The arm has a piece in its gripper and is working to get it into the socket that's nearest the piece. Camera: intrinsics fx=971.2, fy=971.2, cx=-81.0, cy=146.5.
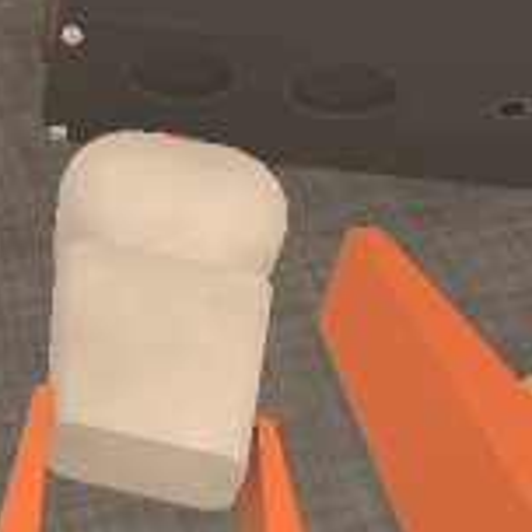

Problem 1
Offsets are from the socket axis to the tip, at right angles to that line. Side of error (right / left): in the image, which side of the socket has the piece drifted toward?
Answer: Left
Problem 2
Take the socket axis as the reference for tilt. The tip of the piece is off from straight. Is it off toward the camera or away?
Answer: away
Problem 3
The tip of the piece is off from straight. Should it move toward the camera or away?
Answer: toward
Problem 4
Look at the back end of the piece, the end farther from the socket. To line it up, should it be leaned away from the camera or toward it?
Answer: Away
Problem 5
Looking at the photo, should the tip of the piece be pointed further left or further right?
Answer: It should be pointed further left.
